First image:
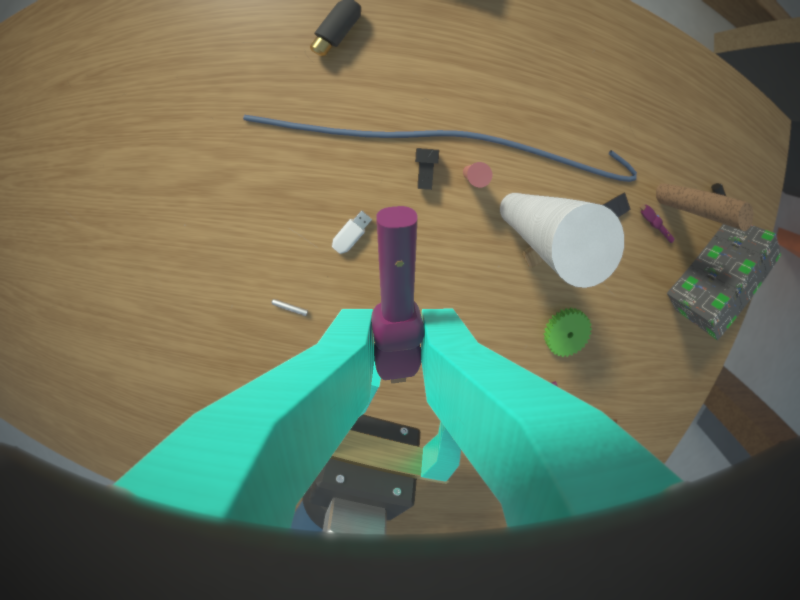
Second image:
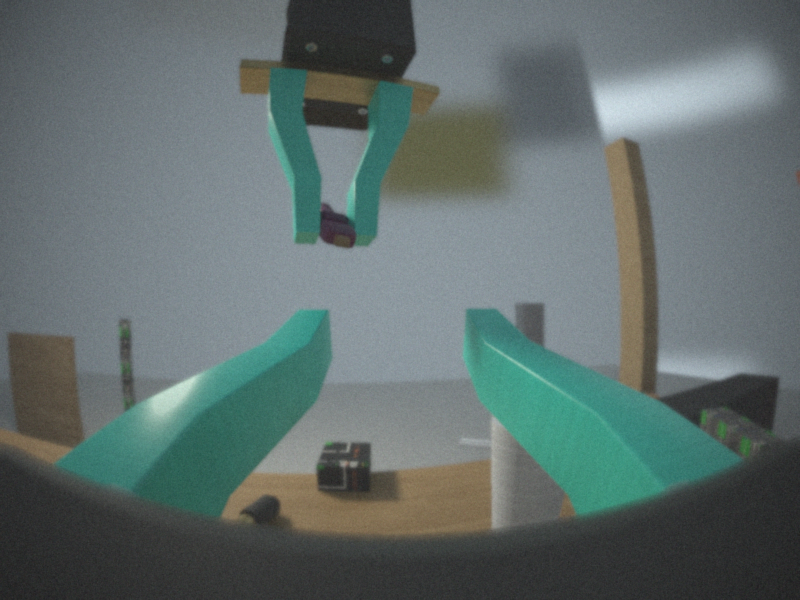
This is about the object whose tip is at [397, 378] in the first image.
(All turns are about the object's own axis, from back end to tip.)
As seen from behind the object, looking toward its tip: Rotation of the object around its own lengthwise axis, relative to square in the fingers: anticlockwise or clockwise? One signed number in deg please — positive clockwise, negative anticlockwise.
-8
